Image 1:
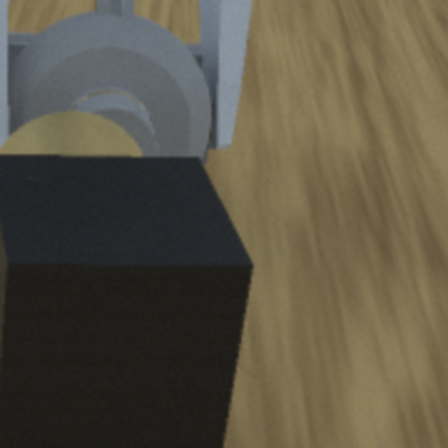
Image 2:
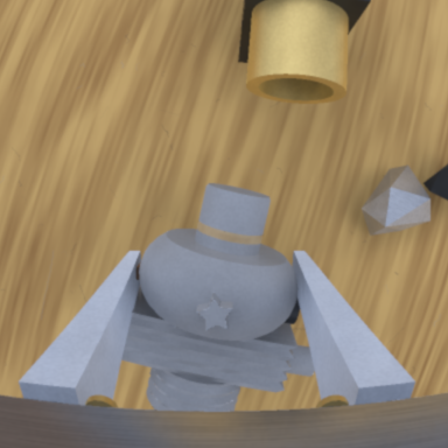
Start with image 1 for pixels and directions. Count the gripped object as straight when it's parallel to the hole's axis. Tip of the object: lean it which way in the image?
Right

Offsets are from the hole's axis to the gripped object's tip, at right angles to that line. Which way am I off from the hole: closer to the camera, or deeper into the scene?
Deeper into the scene.

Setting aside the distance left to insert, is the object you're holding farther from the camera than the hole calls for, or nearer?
Farther

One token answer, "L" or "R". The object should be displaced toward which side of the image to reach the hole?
L

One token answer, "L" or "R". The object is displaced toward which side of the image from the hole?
R

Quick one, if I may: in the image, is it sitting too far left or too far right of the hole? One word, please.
right

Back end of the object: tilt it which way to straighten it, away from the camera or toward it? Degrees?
Toward the camera, 11°
